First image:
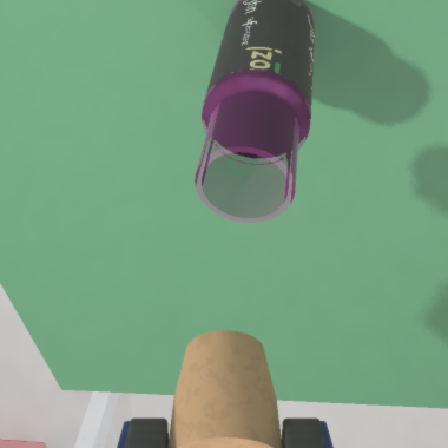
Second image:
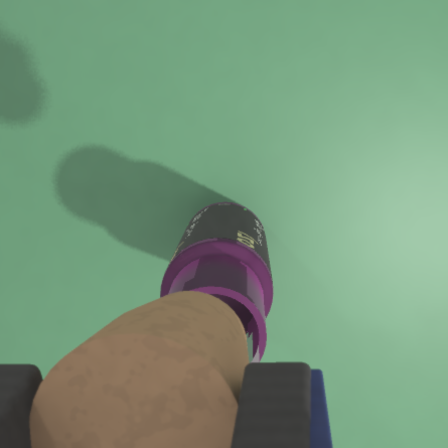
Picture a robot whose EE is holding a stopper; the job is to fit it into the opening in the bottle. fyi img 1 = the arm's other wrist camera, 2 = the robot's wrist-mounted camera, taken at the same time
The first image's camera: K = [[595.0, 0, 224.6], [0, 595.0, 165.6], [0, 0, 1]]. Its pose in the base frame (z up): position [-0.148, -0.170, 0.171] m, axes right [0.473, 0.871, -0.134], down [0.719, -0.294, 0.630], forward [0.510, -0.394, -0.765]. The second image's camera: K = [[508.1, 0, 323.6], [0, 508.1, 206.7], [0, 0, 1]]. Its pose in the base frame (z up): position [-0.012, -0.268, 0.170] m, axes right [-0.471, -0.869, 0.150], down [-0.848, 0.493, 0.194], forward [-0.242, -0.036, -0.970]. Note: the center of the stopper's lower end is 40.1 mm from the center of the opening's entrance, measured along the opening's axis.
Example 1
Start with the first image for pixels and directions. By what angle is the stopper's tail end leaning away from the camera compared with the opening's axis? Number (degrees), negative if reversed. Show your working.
If it were straight, the stopper would be seen about 57° from end-on
It's seen about 60° from end-on
Its tail end leans 60 - 57 = 3° away from the camera, so its leading end points toward the camera
So: 3
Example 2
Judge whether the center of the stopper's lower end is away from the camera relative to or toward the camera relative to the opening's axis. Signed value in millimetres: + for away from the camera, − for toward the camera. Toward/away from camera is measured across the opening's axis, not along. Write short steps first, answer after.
The first image: leading end at [225, 351], opening at [244, 186]
The second image: leading end at [190, 345], opening at [211, 339]
Let g be the gap along the axis, d the offset away from the first image's camera, and s the offset to the right in the first image
s ≈ 1.7 mm
In the first image it looks 40.2 mm out along the axis: 0.67 g + 0.75 d - 0.01 s = 40.2
In the second image it looks 1.3 mm out along the axis: 0.43 g - 0.9 d + 0.07 s = 1.3
Solving: g = 40.1 mm, d = 17.8 mm
So: 17.8
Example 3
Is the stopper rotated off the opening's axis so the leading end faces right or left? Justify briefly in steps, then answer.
Leading end at [225, 351]
20 mm back along its center line: [225, 434]
If it were straight, that would be at [212, 431]
The difference has a component of 12.7 px right
At about 4.6 px/mm, that's 12.7 / 4.6 = 2.8 mm
Its tail end leans asin(2.8 / 20) = 8° that way, so its leading end points left
So: Left
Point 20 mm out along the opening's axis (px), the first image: [235, 239]
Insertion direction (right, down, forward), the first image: [0.13, -0.63, 0.76]
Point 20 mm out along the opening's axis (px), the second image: [204, 381]
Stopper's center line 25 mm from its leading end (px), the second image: [139, 431]
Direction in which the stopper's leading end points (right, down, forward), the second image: [-0.02, -0.14, 0.99]
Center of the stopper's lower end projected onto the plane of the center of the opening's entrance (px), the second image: [207, 270]
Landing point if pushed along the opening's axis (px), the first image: [243, 233]
